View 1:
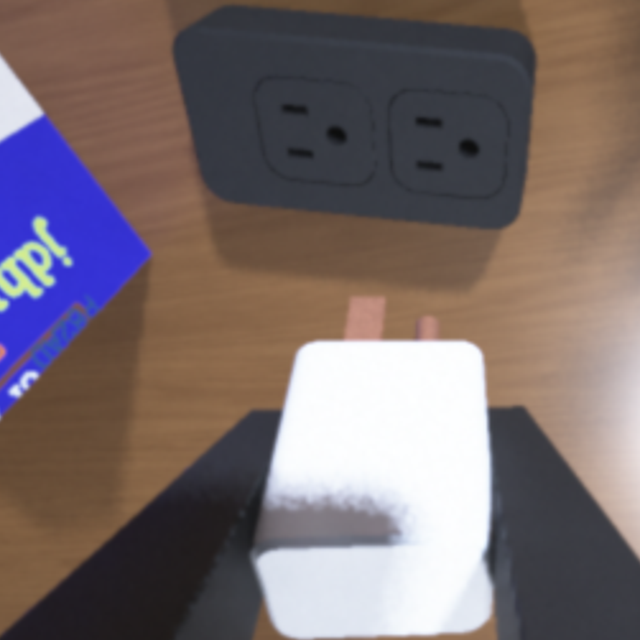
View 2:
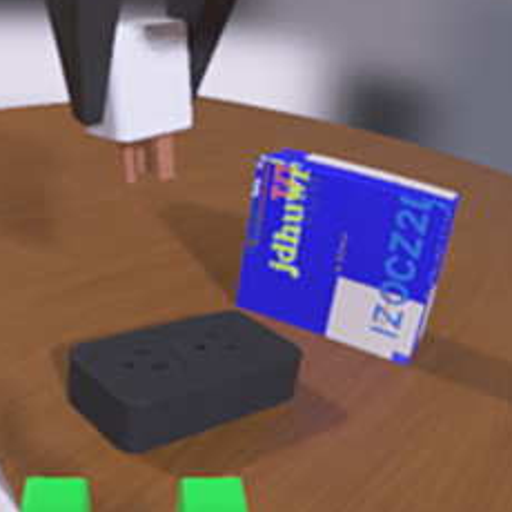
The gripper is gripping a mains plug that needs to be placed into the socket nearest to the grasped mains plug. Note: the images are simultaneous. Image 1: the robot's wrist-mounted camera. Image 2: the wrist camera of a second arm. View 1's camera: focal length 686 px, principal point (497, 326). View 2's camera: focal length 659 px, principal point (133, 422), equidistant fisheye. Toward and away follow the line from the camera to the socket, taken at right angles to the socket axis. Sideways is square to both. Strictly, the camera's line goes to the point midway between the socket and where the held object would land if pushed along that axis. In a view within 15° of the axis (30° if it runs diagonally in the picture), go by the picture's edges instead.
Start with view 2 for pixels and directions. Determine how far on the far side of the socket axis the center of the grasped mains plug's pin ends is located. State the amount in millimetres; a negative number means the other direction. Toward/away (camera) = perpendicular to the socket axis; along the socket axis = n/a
+2

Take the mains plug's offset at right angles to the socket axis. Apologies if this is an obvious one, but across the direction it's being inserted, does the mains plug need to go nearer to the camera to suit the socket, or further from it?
nearer

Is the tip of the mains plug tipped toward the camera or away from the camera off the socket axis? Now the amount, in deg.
Away, 5.4°
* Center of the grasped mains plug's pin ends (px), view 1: (397, 324)
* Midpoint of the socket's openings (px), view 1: (447, 146)
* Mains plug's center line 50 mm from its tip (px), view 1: (381, 554)
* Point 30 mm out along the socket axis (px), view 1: (426, 199)
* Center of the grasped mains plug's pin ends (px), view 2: (143, 179)
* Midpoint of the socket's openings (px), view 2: (139, 362)
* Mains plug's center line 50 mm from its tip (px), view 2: (131, 40)
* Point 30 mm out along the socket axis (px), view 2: (146, 292)
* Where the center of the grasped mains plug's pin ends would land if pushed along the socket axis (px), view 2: (128, 359)
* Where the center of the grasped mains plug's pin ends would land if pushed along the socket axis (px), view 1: (456, 161)

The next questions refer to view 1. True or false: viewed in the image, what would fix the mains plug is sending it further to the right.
False

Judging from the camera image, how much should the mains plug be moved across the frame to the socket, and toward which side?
4 mm toward the left
